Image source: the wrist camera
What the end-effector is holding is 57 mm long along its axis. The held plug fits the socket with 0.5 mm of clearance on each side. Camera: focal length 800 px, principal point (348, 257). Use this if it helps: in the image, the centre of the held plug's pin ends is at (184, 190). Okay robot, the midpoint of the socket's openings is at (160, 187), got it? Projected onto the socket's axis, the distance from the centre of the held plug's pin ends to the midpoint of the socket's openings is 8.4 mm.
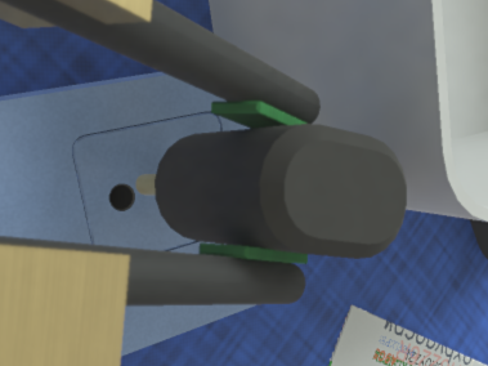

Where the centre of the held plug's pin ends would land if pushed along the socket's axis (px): (166, 187)

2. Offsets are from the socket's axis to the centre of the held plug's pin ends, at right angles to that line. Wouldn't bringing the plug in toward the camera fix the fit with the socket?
Yes
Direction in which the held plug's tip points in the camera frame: [-0.64, -0.07, 0.77]

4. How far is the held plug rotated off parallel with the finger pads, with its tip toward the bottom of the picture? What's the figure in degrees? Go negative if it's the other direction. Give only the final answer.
-2

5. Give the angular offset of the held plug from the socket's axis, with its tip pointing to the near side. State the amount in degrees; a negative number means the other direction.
-2

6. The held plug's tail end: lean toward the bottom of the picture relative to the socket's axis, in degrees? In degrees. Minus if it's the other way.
-4

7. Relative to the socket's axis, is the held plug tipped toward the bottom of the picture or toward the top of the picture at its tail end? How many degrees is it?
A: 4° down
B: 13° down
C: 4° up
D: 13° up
C
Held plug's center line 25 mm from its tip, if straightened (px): (247, 201)

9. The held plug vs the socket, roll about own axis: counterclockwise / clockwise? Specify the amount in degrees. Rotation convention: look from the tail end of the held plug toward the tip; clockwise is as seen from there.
20° clockwise
